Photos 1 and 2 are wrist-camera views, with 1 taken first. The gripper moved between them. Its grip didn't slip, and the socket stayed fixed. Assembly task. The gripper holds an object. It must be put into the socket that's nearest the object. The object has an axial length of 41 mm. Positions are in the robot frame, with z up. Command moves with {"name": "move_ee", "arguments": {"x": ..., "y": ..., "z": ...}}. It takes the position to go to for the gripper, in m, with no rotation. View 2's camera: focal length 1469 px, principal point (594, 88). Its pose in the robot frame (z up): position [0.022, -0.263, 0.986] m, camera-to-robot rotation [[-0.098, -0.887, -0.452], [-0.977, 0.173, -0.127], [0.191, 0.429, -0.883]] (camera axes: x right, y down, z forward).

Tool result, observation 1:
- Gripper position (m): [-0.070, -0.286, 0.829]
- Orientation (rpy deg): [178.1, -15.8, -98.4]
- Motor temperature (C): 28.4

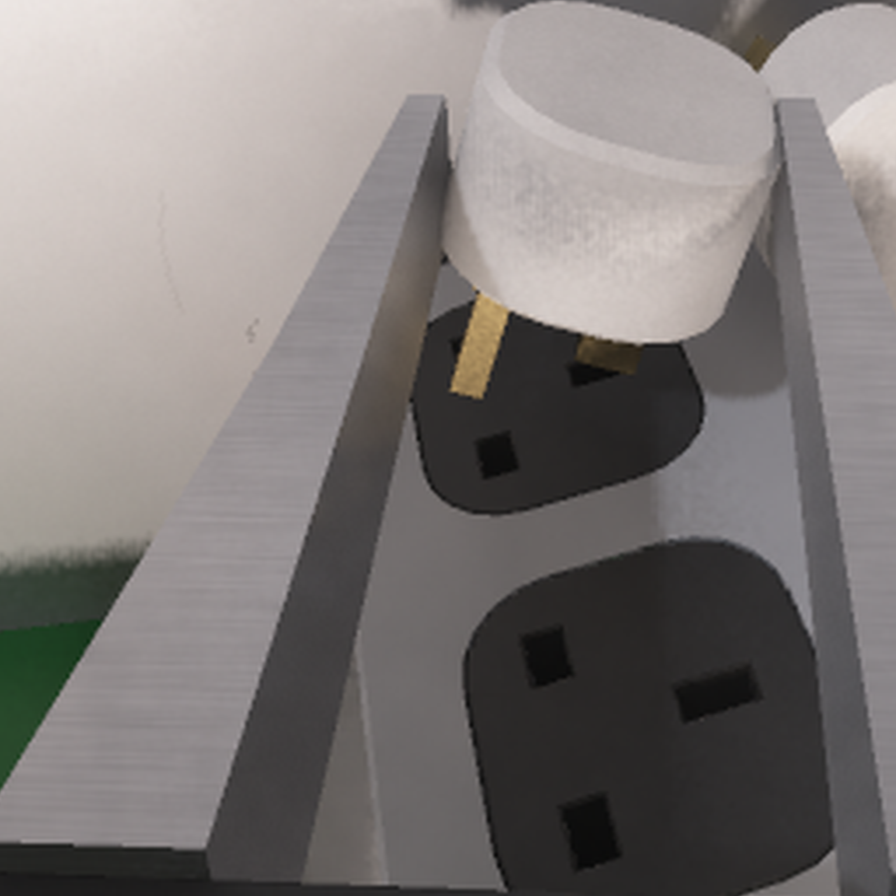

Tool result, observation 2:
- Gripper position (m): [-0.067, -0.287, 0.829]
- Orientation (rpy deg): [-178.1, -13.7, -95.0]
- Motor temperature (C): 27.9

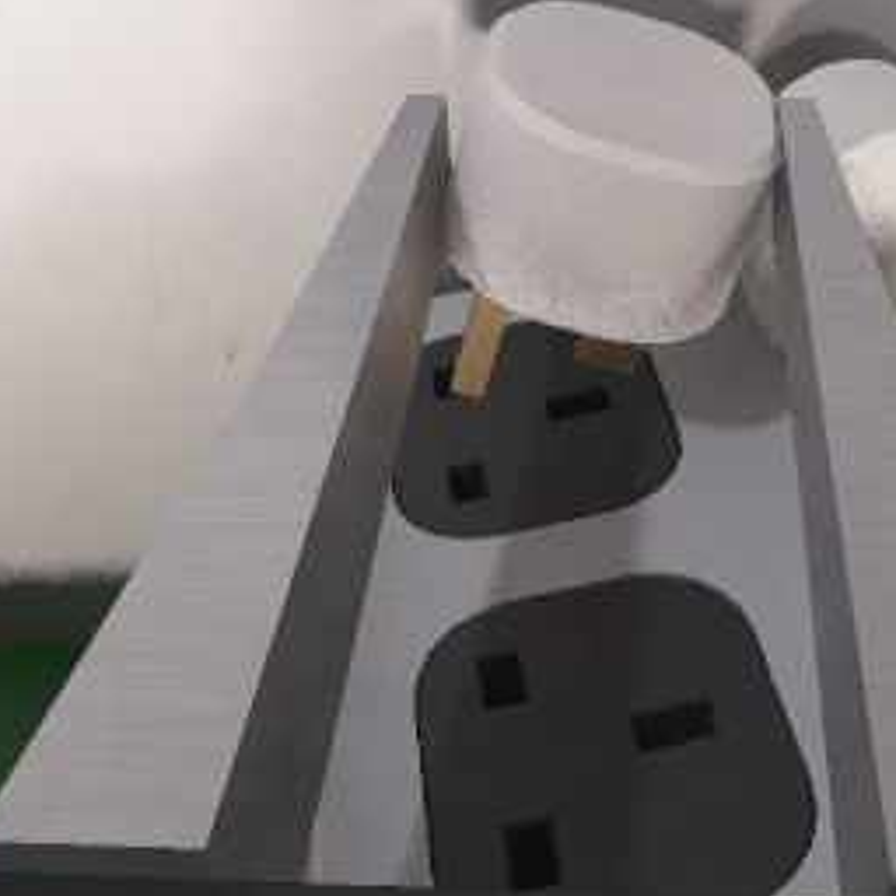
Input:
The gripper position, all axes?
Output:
[-0.067, -0.287, 0.829]
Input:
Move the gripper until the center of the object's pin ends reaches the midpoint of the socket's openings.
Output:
{"name": "move_ee", "arguments": {"x": -0.083, "y": -0.283, "z": 0.822}}
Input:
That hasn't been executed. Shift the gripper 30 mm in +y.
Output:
{"name": "move_ee", "arguments": {"x": -0.067, "y": -0.257, "z": 0.829}}
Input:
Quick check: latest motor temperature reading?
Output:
27.9 C
